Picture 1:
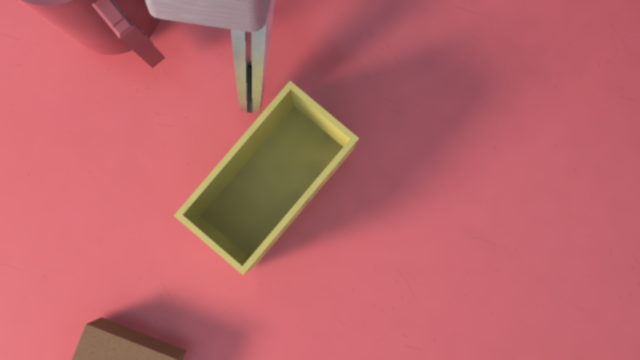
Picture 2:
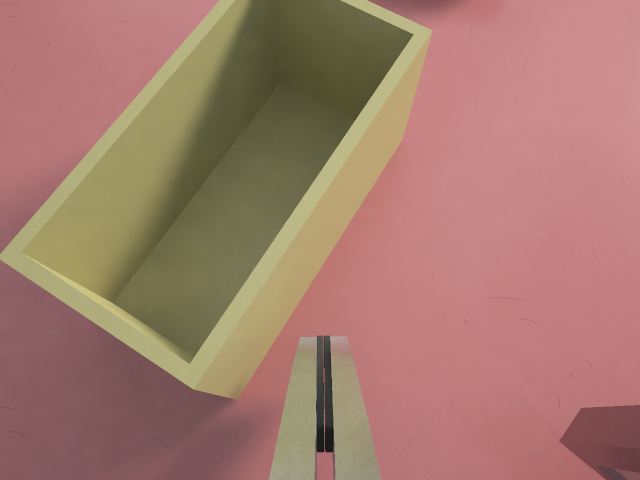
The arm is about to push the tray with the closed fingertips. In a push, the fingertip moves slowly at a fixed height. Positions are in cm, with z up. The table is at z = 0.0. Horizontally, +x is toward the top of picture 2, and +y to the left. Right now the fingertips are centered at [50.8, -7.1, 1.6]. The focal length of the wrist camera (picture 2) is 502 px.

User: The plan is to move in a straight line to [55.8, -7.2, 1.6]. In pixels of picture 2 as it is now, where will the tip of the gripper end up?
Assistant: [325, 198]

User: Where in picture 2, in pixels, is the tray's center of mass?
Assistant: [251, 190]

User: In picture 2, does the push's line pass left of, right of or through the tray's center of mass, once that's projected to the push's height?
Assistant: Right of it

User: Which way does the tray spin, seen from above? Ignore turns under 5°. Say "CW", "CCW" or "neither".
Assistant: CCW
